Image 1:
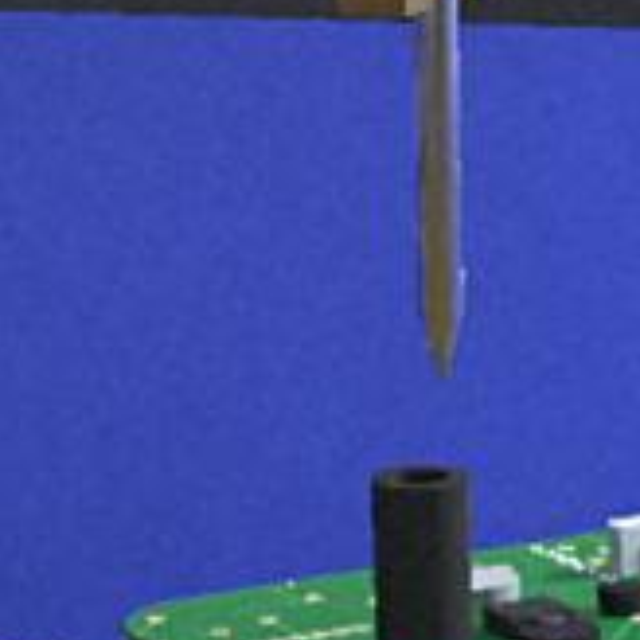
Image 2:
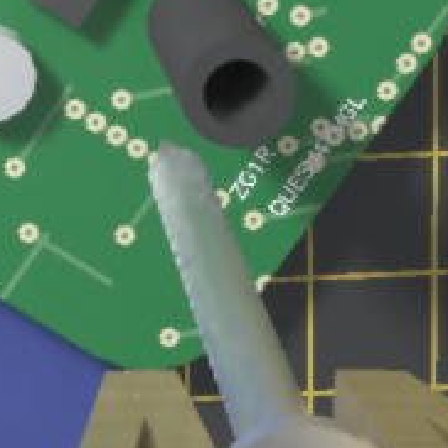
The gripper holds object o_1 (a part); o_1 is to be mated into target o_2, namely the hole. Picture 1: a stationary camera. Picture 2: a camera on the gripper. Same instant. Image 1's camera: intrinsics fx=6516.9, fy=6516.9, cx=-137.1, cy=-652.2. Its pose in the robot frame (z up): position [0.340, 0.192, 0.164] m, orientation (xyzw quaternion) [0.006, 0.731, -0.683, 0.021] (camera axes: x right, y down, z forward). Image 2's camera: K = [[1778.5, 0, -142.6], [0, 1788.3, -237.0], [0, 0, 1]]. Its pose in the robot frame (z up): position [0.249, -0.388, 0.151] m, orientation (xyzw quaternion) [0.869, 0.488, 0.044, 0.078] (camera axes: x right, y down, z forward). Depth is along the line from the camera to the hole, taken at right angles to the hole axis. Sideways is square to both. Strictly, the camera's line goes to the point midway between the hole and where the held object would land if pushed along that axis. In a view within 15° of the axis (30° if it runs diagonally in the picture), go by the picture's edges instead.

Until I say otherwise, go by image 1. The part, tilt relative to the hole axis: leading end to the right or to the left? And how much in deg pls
0.9° left
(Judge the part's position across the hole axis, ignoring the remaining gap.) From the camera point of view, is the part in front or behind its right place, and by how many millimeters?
Behind, 6 mm
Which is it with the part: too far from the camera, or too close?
Too far from the camera, 6 mm.
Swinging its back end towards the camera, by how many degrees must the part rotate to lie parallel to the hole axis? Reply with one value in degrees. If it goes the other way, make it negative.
1.1
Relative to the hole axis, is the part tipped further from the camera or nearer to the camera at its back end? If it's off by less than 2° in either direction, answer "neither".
neither
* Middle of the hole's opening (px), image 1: [419, 476]
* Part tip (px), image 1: [441, 380]
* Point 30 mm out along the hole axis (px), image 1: [408, 148]
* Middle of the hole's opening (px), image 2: [238, 93]
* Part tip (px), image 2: [165, 142]
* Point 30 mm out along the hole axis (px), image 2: [343, 273]
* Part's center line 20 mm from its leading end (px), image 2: [212, 266]
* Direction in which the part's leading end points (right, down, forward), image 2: [0.02, -0.17, 0.98]
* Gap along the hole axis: 7 mm
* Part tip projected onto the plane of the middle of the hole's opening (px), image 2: [149, 106]
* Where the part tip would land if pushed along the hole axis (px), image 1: [443, 458]
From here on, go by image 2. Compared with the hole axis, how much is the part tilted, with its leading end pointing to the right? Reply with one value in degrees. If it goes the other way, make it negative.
1.1
